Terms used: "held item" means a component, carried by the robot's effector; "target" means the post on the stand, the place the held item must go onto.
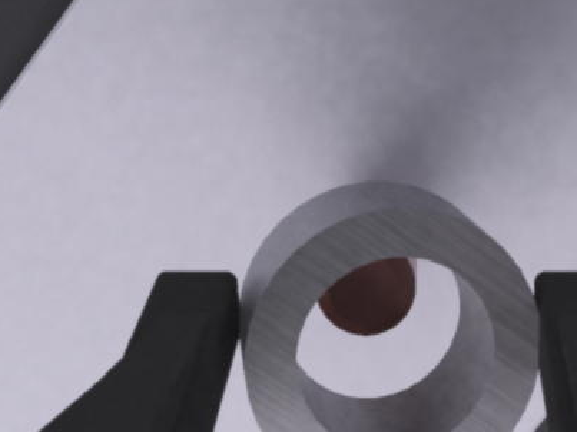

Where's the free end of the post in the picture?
(364, 290)
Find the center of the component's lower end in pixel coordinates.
(373, 311)
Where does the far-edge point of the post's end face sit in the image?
(358, 325)
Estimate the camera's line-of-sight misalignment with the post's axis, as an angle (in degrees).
16.2 degrees
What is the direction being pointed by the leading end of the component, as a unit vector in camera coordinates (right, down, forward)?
[-0.22, -0.11, 0.97]
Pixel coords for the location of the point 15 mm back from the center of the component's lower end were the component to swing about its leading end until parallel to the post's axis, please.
(366, 352)
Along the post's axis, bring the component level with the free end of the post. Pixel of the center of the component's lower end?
(374, 303)
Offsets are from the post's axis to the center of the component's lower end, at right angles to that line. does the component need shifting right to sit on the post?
no
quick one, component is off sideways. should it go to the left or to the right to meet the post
to the left
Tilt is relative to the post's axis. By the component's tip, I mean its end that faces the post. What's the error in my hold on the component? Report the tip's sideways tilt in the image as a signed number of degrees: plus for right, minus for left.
-12.4°
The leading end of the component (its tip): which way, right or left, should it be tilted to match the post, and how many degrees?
Right, 12.4°
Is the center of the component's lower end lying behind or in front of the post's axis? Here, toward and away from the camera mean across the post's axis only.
Behind
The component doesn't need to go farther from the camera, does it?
No, it doesn't.
